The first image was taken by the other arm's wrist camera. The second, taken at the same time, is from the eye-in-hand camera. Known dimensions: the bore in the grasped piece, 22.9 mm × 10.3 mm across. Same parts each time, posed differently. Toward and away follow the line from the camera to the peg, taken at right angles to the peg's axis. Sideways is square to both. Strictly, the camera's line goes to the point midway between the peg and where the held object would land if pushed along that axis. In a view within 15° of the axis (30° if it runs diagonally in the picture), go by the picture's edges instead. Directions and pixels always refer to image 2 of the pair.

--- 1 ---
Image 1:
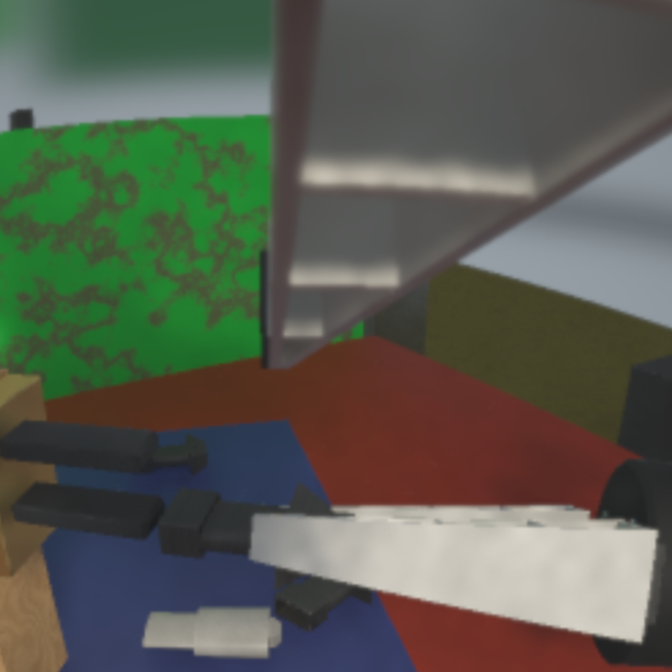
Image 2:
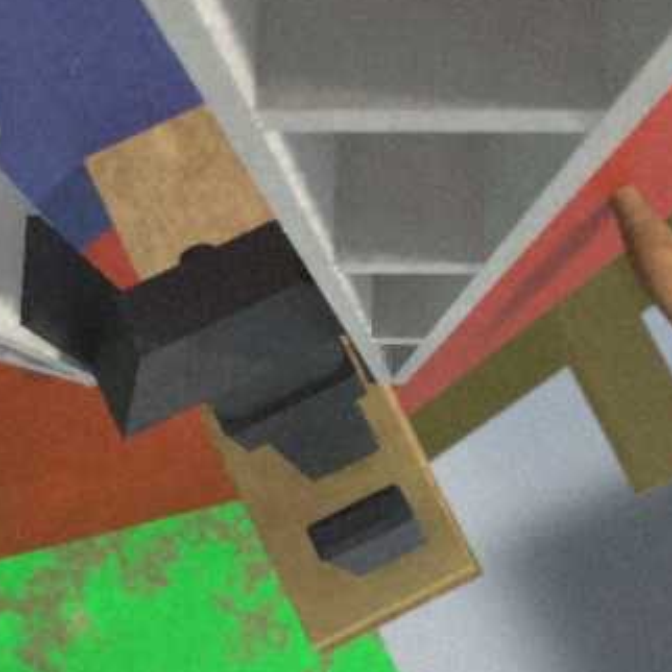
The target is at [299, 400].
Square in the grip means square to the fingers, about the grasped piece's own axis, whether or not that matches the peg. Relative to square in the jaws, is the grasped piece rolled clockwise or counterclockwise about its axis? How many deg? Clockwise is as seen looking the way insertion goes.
Counterclockwise, 26.7°
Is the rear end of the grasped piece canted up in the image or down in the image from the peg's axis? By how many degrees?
Down, 0.2°
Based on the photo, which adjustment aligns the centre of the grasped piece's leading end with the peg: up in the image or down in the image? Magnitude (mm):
Up, 0.1 mm
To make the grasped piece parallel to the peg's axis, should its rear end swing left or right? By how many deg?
Right, 0.4°
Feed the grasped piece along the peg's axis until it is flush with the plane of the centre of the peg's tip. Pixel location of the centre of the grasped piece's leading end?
[299, 400]
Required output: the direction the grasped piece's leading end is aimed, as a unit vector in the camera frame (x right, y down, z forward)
[0.00, 0.13, 0.99]

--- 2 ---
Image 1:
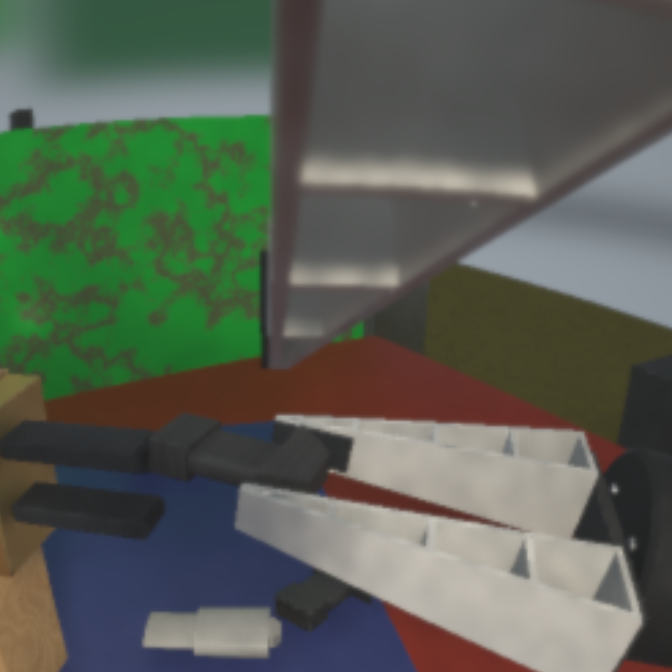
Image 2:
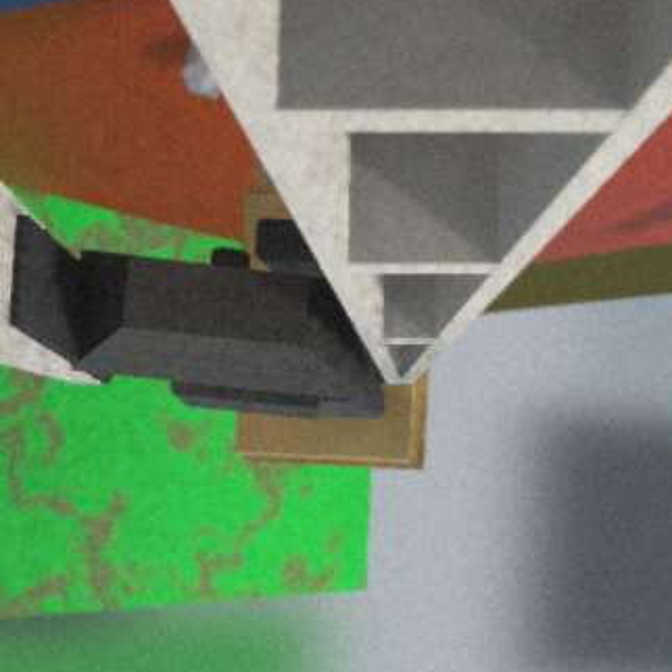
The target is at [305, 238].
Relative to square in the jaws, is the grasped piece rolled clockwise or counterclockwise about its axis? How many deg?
Clockwise, 4.5°
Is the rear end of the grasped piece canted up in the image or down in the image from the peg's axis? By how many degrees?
Up, 4.5°
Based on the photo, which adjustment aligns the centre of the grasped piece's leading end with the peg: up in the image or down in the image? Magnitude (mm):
Up, 28.7 mm
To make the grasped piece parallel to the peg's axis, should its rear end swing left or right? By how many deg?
Left, 9.2°
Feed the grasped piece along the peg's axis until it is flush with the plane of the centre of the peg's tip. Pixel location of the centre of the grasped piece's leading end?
[260, 380]
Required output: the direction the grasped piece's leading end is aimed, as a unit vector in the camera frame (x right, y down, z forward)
[-0.15, 0.05, 0.99]

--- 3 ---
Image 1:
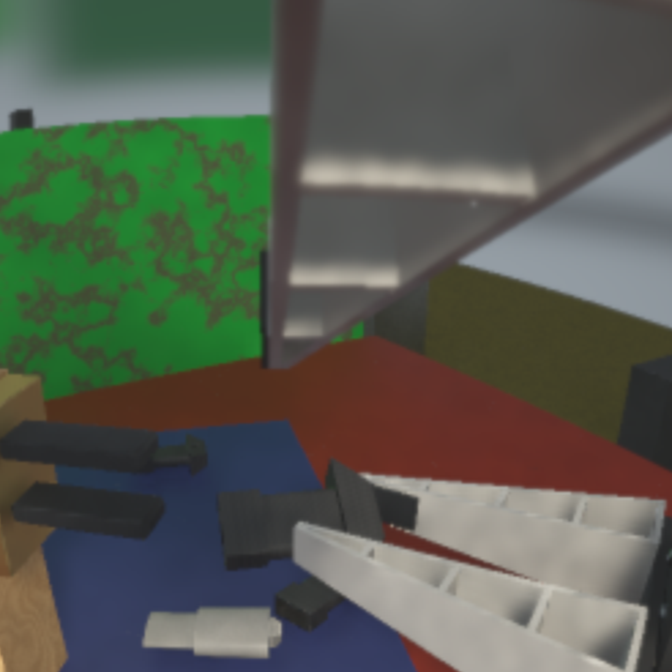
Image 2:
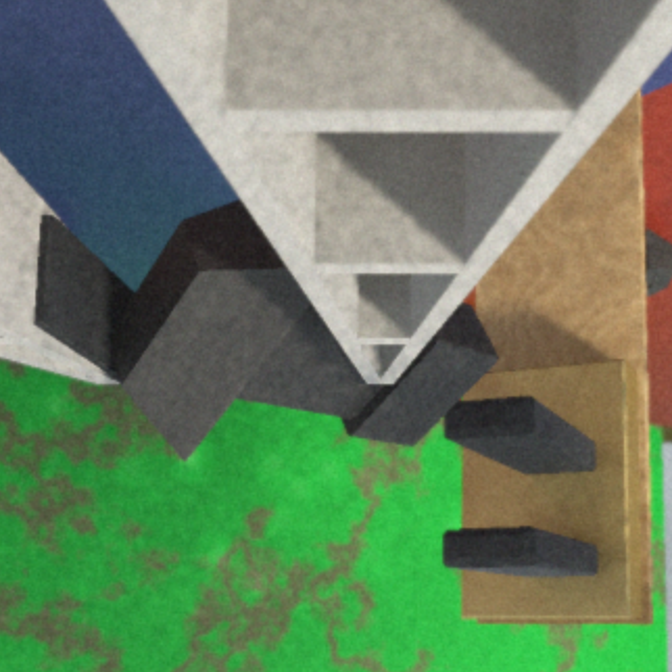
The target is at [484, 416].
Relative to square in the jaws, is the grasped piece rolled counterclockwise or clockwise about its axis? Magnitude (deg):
Counterclockwise, 31.4°
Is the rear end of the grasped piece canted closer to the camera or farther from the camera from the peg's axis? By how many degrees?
Farther, 18.3°
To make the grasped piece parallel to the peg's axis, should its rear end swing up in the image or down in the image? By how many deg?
Up, 12.1°
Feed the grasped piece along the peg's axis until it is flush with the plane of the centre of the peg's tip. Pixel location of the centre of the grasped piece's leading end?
[486, 404]
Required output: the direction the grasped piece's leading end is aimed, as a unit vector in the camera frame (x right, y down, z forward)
[0.67, 0.07, 0.74]

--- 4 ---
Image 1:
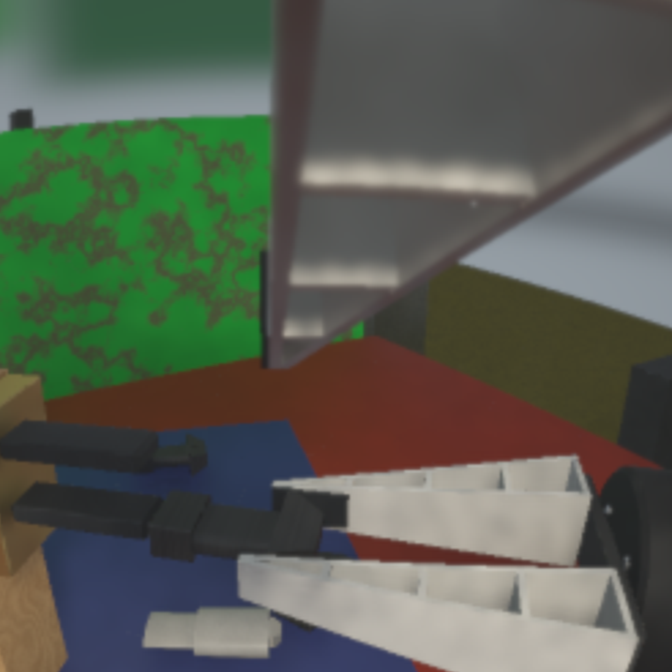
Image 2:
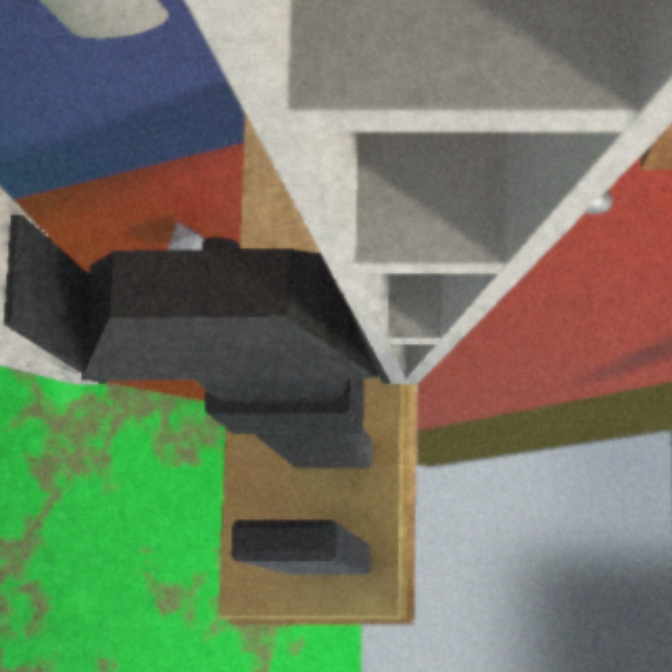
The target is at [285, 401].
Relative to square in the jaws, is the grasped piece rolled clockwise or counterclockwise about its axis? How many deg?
0.0°
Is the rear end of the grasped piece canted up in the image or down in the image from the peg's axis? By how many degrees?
Up, 2.2°
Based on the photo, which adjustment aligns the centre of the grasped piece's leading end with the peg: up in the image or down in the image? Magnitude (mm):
Up, 0.5 mm
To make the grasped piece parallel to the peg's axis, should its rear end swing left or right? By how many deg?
Right, 1.8°
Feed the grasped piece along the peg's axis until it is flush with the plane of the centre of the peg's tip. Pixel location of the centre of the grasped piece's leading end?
[300, 403]
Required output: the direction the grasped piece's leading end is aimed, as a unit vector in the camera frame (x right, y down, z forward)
[0.03, 0.16, 0.99]

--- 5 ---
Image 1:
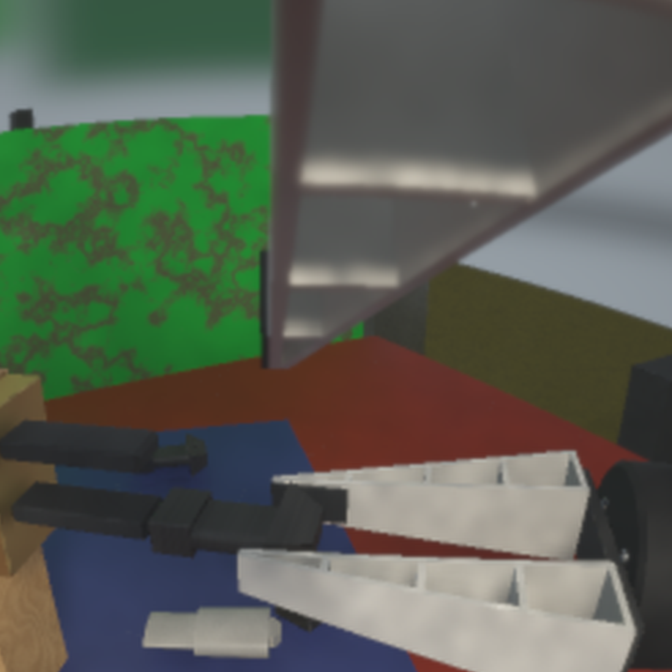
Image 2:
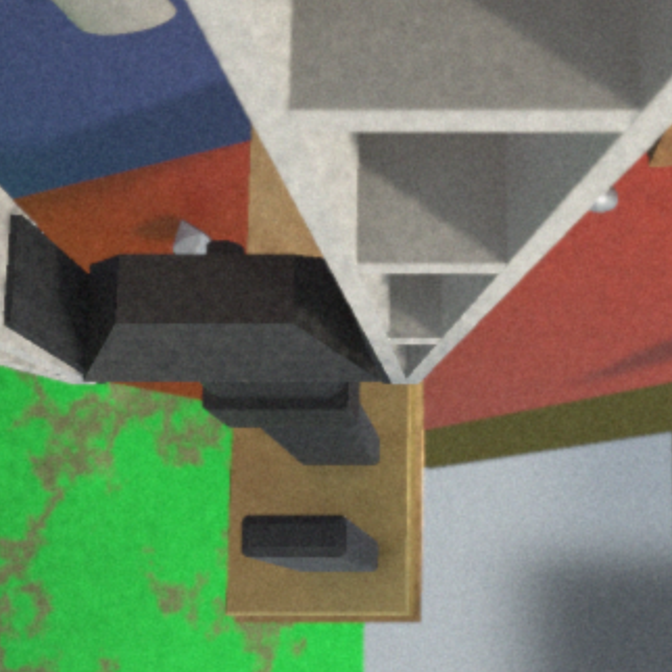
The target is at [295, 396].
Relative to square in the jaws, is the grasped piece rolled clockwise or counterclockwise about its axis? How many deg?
0.0°
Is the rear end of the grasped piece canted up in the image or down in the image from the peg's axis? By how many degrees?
0.0°
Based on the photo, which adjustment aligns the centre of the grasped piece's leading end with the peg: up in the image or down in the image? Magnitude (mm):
0.0 mm
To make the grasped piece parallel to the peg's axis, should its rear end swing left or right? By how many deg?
0.0°
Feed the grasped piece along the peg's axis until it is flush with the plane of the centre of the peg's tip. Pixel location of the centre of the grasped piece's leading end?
[295, 396]
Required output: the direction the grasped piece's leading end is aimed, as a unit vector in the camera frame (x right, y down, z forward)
[0.00, 0.13, 0.99]
